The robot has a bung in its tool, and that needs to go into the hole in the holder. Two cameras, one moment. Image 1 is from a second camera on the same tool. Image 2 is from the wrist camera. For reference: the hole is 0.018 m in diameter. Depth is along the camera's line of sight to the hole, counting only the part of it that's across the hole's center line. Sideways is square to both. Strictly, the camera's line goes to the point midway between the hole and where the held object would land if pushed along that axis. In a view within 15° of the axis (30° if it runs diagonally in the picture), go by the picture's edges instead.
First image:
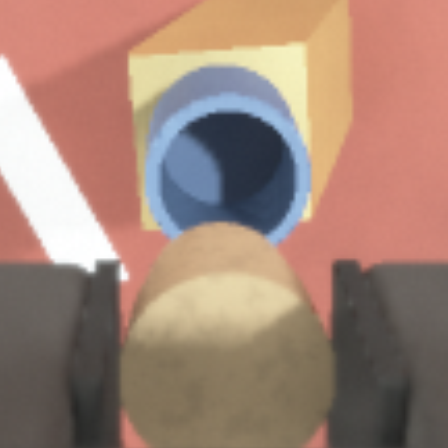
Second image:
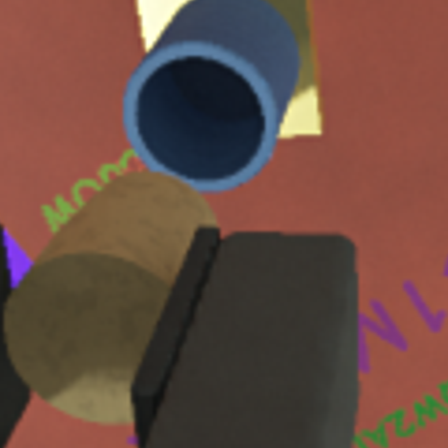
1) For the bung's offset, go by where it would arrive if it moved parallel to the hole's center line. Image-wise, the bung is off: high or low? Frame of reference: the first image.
Low

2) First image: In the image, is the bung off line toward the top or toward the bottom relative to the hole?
Toward the bottom

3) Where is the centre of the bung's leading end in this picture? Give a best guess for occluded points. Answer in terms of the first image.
[219, 293]

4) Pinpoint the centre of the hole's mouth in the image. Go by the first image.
[227, 180]

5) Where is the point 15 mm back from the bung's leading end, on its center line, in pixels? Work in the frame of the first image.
[223, 342]

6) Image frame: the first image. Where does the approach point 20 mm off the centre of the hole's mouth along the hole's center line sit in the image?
[233, 219]

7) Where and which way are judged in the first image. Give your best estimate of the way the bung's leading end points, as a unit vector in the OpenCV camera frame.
[0.00, -0.37, 0.93]

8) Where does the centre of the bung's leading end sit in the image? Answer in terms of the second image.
[153, 233]

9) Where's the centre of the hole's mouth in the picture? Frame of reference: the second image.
[200, 120]

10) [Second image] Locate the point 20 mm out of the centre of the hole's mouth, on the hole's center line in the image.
[172, 176]

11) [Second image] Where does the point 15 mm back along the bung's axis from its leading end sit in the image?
[123, 295]

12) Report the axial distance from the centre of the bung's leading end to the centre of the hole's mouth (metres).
0.0414 m

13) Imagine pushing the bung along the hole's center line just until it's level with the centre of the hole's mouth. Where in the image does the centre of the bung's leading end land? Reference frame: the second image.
[215, 105]

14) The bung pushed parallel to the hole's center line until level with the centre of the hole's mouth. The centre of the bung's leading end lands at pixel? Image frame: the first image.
[210, 197]
